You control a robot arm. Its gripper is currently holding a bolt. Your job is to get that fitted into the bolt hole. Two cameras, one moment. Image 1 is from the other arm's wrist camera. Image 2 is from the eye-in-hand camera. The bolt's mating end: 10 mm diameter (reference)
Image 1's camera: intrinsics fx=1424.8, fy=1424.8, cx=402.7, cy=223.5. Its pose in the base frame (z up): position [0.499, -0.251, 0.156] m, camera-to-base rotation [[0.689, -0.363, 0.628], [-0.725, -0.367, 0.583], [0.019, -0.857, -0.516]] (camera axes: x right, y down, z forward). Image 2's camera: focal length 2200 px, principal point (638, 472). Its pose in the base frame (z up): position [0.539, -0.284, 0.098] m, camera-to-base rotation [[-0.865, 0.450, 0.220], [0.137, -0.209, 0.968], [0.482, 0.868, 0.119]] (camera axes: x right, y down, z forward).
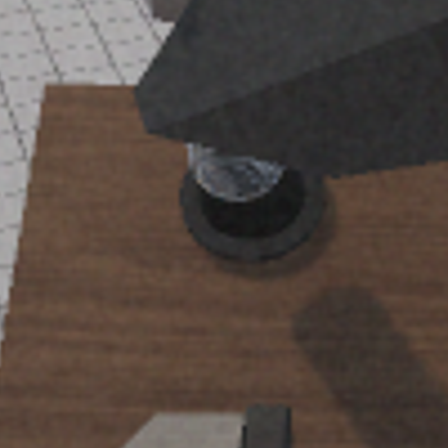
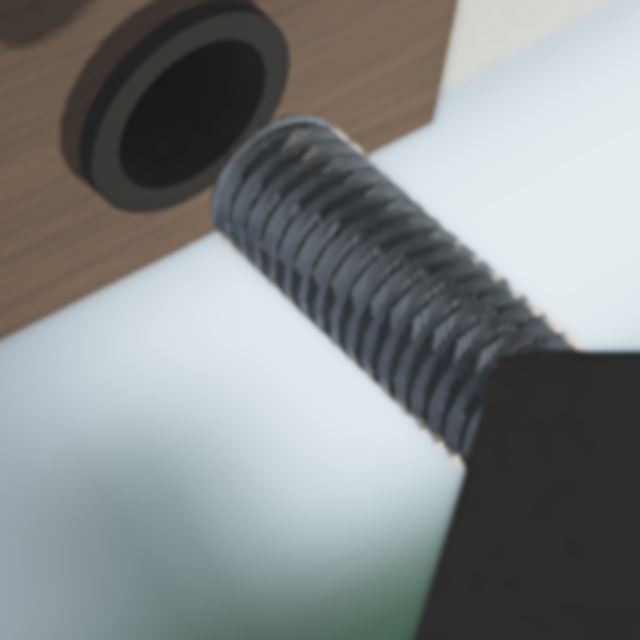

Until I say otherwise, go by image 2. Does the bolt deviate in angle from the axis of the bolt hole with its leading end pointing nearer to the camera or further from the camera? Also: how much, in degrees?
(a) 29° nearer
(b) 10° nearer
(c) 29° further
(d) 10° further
d

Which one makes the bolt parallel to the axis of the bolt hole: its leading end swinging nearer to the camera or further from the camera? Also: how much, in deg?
10° nearer

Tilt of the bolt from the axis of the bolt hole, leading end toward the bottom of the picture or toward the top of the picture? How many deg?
1° down

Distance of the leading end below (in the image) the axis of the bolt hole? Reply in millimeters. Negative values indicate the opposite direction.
-0.6

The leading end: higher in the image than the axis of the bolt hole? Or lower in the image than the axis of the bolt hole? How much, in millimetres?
0.6 mm higher

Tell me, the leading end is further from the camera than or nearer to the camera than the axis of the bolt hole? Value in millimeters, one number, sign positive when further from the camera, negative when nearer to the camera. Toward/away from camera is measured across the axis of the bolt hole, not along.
0.7

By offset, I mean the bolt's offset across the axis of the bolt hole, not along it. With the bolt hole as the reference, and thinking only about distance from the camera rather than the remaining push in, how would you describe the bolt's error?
Further from the camera than the target
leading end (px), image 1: (238, 157)
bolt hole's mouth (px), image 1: (252, 192)
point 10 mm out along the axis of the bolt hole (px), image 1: (243, 142)
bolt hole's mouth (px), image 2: (193, 115)
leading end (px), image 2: (274, 179)
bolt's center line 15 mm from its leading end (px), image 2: (422, 315)
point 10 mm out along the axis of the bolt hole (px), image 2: (297, 214)
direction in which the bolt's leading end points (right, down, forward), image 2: [-0.65, -0.59, 0.48]
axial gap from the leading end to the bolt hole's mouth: 6.8 mm
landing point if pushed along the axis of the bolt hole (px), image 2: (204, 113)
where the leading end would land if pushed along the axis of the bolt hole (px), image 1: (244, 190)

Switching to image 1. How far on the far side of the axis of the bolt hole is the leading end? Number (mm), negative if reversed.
0.5
